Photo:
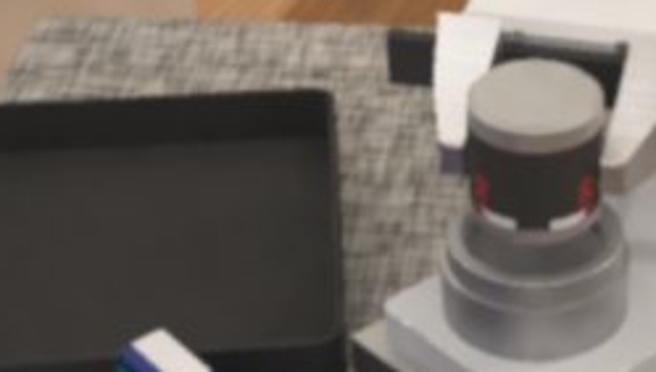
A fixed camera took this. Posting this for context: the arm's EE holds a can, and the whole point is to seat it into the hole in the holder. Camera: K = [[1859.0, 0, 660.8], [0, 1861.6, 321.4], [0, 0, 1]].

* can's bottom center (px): x=535, y=210
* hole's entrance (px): x=535, y=231
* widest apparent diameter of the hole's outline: 138 px
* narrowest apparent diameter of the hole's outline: 79 px
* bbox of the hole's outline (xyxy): [466, 192, 603, 272]
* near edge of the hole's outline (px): x=535, y=272
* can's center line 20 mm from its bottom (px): x=535, y=155
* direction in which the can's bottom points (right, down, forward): [-0.04, 0.79, 0.62]
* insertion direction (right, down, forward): [-0.03, 0.79, 0.62]
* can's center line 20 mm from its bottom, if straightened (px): x=535, y=155
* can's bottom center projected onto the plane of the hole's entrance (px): x=535, y=231
